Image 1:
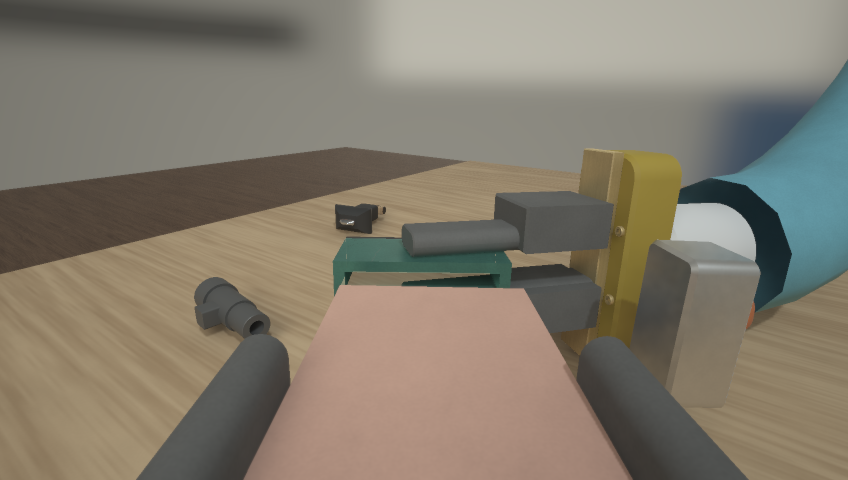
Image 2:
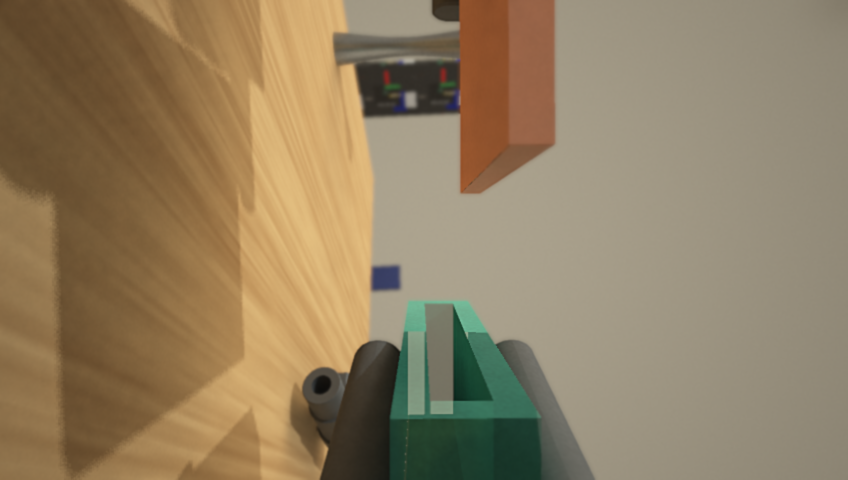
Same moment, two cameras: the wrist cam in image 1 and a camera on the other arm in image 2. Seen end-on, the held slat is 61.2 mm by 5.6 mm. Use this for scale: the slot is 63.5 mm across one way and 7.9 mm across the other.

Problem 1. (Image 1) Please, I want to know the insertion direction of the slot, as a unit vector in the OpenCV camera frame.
[-0.03, -0.27, 0.96]

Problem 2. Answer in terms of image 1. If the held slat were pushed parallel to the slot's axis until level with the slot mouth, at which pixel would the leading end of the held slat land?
[428, 263]

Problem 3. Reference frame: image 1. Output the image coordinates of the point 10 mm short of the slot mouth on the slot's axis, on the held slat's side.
[423, 291]

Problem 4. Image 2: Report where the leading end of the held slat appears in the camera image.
[489, 178]

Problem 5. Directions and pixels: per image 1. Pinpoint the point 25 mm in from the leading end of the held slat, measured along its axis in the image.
[433, 331]

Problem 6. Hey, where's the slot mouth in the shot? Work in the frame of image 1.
[422, 282]

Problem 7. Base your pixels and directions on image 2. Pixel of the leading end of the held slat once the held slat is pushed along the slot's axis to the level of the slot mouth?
[489, 336]

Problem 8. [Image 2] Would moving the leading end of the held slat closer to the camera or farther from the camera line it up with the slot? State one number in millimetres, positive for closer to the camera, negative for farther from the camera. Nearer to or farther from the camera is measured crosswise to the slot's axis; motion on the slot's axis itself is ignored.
-1

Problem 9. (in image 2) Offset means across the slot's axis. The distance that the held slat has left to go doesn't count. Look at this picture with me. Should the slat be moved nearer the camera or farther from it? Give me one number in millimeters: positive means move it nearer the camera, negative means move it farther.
-1 mm

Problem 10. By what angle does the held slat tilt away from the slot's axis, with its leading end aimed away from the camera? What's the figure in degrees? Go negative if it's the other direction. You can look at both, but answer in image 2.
-1

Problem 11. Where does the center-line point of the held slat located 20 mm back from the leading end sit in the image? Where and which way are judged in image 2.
[489, 75]

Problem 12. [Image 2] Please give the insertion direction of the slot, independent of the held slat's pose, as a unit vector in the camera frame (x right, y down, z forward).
[0.00, 1.00, 0.02]

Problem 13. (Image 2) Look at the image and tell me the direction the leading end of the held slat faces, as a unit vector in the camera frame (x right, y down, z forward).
[0.00, 1.00, 0.00]

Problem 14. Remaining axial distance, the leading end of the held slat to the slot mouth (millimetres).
31 mm

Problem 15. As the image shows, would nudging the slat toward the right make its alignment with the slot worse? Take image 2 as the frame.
Yes

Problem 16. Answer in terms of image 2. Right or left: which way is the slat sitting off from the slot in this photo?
right

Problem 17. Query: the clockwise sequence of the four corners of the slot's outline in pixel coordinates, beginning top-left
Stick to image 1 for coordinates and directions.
[344, 272], [499, 273], [498, 291], [345, 290]

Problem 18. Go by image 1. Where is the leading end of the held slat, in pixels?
[432, 294]

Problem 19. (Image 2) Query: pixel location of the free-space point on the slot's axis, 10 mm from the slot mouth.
[446, 284]

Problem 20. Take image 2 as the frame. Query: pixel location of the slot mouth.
[445, 333]

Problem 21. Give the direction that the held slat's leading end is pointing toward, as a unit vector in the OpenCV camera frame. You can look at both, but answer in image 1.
[-0.01, -0.27, 0.96]

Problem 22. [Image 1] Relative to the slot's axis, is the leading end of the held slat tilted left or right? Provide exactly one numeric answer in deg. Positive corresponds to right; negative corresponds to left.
1
